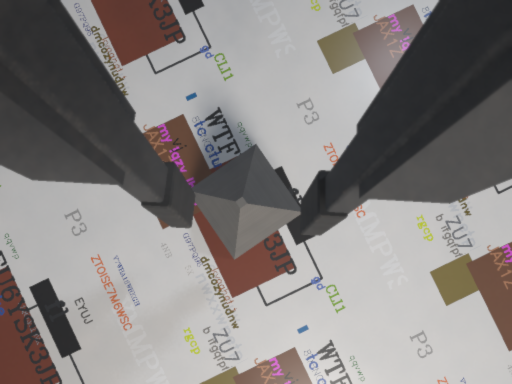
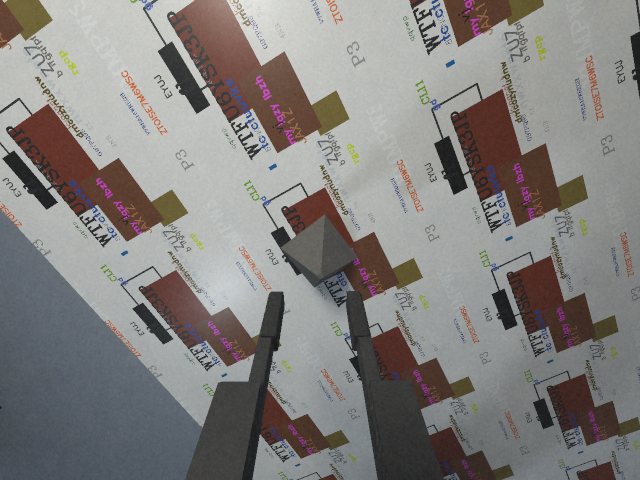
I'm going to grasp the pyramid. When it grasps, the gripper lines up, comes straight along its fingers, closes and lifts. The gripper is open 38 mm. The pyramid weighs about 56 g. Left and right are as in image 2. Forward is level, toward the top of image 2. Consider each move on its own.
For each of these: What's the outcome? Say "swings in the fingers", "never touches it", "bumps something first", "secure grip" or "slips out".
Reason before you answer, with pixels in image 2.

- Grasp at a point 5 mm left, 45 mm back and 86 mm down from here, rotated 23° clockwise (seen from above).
Open fingertips: (292, 288) and (327, 302)
Their height above the table: 11 mm
Way in: clear.
Between the pads: nothing. They close 9 mm to the side of it.
Answer: never touches it

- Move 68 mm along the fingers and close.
Open fingertips: (293, 241) and (337, 241)
Their height above the table: 31 mm
Way in: clear.
The fingers overlap it by 10 mm from their tips.
They meet a corner or a slope.
That's too steep for friction to hold.
Answer: slips out
